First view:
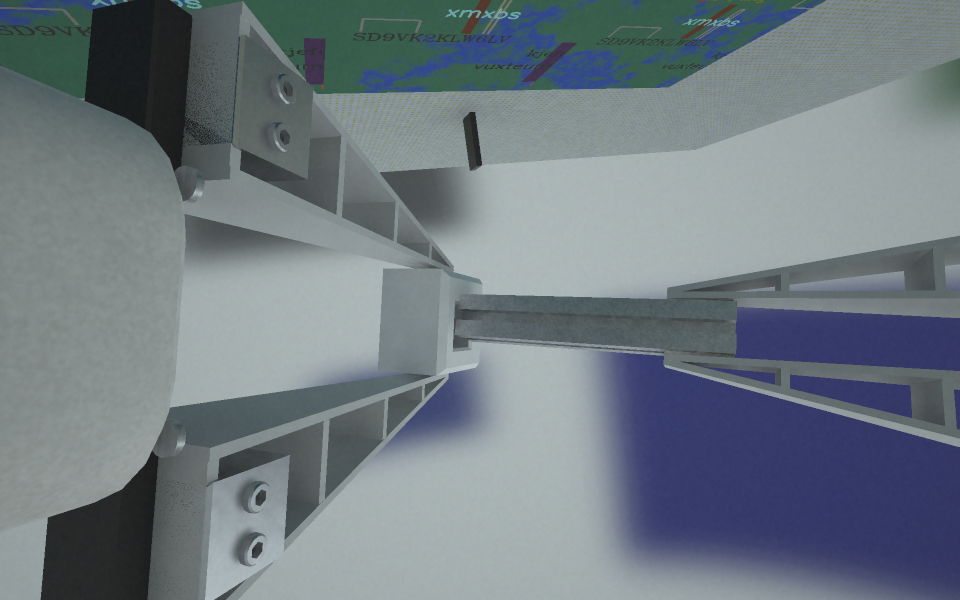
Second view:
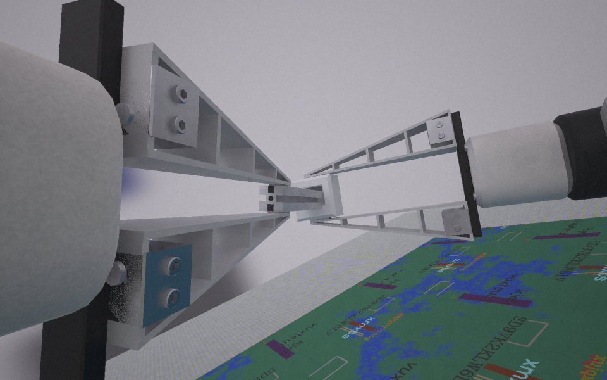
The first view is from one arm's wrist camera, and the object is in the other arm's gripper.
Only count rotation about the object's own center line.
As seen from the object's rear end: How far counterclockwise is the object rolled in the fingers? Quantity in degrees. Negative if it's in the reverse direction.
0

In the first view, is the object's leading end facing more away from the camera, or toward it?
Away

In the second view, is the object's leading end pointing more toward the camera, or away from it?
Away
